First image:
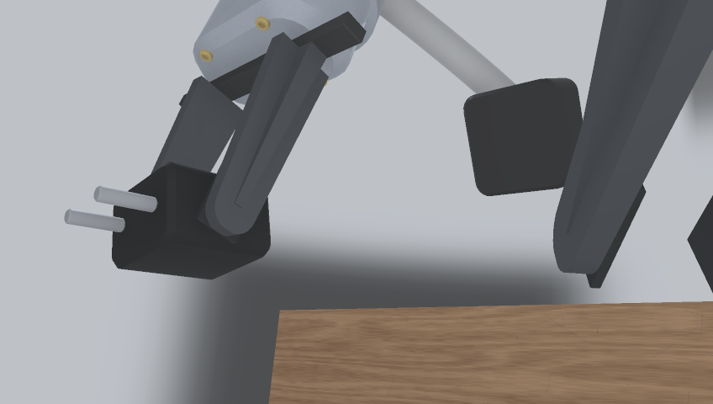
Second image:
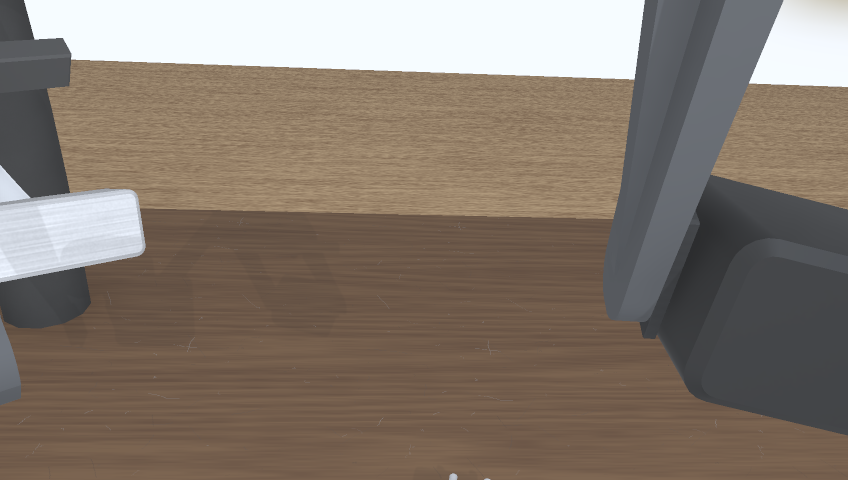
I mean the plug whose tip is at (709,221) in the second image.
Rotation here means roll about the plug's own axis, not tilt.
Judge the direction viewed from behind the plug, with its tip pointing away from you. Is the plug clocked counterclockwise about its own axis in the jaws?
no
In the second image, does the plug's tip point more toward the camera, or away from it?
away
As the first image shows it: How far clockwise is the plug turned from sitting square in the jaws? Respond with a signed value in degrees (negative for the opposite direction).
-11
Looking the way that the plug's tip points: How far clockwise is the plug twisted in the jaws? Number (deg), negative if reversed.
11
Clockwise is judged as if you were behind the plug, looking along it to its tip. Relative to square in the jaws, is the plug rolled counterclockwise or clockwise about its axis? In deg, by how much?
clockwise, 11°
